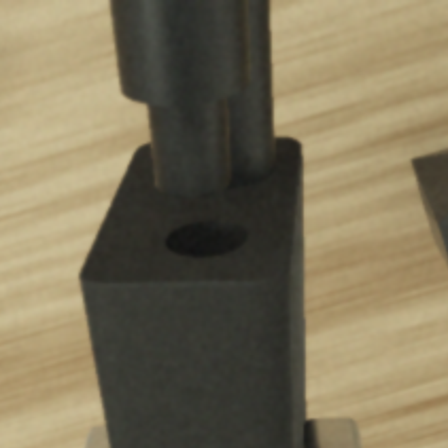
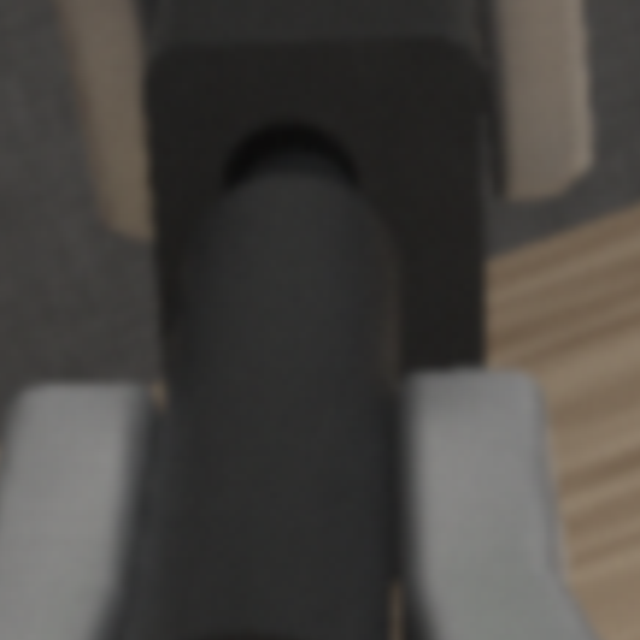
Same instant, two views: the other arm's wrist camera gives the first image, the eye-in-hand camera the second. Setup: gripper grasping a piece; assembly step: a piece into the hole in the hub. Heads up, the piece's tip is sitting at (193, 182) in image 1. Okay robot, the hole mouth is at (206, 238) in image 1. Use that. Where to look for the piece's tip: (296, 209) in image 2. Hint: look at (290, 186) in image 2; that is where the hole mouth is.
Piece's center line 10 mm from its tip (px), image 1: (183, 57)
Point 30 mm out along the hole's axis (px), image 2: (272, 452)
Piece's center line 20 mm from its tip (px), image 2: (282, 382)
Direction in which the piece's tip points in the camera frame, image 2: [0.06, -0.53, 0.84]
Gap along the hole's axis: 5.5 mm
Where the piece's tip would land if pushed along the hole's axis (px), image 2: (299, 168)
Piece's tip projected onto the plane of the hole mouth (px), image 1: (199, 243)
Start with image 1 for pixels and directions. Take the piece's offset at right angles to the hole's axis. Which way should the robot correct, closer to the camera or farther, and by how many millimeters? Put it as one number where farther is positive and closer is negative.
+0.9 mm
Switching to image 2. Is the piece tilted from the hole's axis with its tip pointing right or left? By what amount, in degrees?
1 degree right
